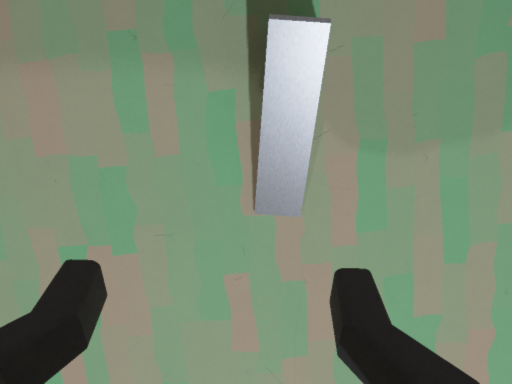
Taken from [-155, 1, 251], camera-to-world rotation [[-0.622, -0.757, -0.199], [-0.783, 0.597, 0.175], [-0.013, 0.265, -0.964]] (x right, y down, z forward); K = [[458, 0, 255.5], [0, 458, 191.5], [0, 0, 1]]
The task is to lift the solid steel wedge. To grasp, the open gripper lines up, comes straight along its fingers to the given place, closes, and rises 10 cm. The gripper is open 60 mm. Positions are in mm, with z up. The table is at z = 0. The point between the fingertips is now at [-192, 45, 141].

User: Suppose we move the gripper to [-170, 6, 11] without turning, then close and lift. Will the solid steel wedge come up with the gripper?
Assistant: Yes.

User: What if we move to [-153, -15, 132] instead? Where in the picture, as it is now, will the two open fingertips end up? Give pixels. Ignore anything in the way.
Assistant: [185, 9] and [431, 16]

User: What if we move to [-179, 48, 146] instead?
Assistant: [52, 261] and [293, 269]

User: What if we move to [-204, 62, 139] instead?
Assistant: [91, 342] and [306, 349]

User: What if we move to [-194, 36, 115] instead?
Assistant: [156, 232] and [346, 238]

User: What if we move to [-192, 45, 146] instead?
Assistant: [97, 290] and [334, 297]

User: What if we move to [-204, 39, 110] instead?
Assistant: [173, 256] and [353, 262]

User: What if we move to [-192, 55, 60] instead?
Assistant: [148, 210] and [285, 214]
